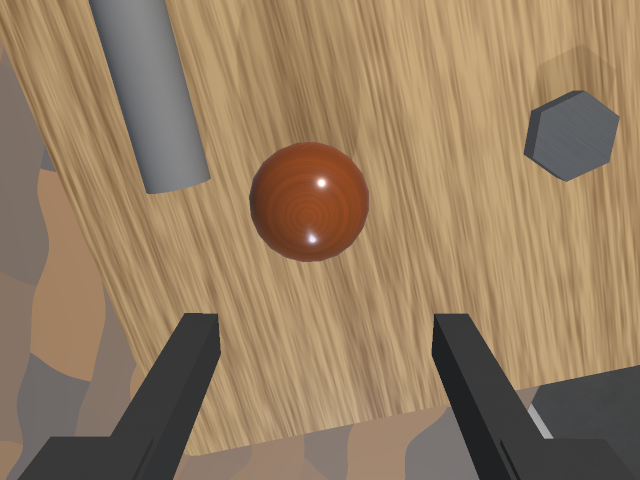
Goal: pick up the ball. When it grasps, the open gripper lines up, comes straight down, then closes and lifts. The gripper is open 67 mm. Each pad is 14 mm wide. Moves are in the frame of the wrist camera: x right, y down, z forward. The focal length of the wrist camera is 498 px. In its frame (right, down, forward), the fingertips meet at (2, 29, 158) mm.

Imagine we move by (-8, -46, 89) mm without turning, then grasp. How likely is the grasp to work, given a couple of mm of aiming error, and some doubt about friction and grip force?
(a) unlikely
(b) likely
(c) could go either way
c

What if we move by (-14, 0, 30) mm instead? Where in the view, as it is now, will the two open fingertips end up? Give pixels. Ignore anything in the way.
(200, 316) and (377, 316)

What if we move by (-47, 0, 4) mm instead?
(78, 328) and (283, 329)

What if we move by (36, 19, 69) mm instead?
(328, 344) and (475, 344)
